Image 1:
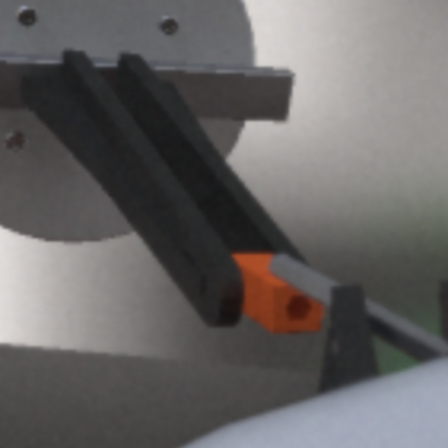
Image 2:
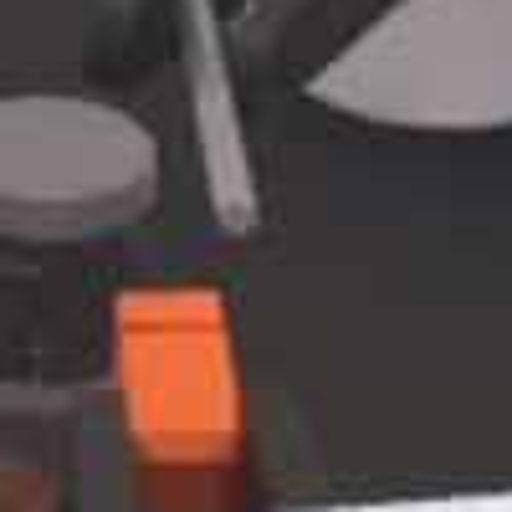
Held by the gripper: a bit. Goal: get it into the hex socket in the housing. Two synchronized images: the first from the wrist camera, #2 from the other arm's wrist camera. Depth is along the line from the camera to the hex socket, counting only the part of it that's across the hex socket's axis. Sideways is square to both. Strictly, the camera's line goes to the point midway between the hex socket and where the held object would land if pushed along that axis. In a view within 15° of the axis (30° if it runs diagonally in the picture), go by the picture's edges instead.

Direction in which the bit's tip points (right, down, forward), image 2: [-0.01, 0.42, -0.91]
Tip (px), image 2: [237, 217]
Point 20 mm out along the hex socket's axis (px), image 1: [352, 342]
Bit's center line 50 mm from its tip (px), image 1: [439, 356]
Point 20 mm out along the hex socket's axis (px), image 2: [152, 229]
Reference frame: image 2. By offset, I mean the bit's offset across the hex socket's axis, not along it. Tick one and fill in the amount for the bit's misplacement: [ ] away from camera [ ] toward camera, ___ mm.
Toward camera, 7 mm
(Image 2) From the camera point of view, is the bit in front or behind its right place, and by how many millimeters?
In front, 7 mm
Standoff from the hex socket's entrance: 5 mm
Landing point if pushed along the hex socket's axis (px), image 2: [243, 245]
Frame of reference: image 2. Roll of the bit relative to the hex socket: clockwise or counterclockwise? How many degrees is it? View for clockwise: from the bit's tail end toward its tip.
Unclear from this view: probably between 0.0° and 31.0° counterclockwise. I'd look again from closer, or from another side.
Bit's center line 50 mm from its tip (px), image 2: [194, 12]
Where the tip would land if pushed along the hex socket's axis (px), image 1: [265, 257]
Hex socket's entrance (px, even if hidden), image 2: [166, 333]
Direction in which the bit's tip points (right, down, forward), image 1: [-0.37, -0.16, 0.92]
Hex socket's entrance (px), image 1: [298, 308]
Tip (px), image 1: [278, 265]
